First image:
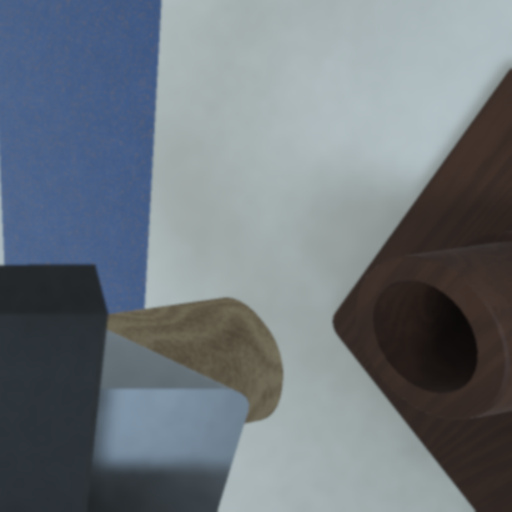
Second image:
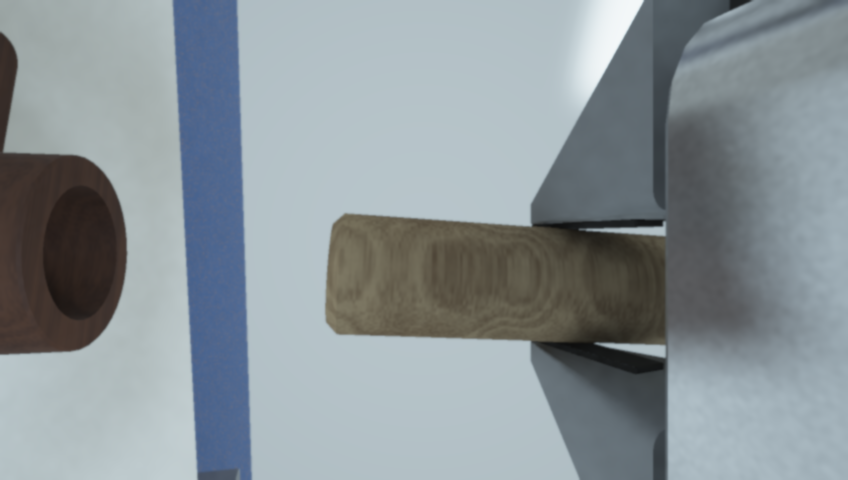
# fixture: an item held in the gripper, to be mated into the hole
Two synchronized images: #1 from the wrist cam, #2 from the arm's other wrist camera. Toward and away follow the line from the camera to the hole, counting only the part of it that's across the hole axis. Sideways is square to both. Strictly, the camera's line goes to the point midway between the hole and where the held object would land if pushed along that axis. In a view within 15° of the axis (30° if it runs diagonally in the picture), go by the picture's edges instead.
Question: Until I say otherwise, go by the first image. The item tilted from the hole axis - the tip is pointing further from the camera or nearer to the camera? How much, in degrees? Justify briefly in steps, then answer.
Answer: If it were straight, the item would be seen about 59° from end-on
It's seen about 54° from end-on
Its back end leans 59 - 54 = 5° nearer to the camera, so its tip points further from the camera
So: 5 deg further
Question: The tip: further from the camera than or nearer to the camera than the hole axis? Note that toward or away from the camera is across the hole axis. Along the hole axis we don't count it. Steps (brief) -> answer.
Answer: The first image: tip at (245, 355), hole at (420, 335)
The second image: tip at (330, 272), hole at (85, 252)
Let g be the gap along the axis, d the offset away from the first image's camera, and s the offset downward in the first image
s ≈ -1.5 mm
In the first image it looks 26.4 mm out along the axis: 0.72 g + 0.69 d + 0.01 s = 26.4
In the second image it looks 3.9 mm across the axis (down is positive): -0.77 d - 0.64 s = 3.9
Solving: g = 40.3 mm, d = -3.8 mm
So: Nearer
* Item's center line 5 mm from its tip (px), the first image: (222, 360)
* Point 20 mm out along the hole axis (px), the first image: (332, 350)
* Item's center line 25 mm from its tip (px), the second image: (462, 279)
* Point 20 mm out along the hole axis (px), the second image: (213, 251)
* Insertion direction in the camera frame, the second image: [-0.98, 0.00, -0.21]
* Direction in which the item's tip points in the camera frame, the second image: [-0.99, -0.06, -0.14]
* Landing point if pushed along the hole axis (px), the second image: (80, 276)
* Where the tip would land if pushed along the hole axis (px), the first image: (433, 325)
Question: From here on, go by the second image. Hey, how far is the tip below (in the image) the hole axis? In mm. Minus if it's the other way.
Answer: 4.0
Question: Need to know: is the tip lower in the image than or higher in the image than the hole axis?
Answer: Lower
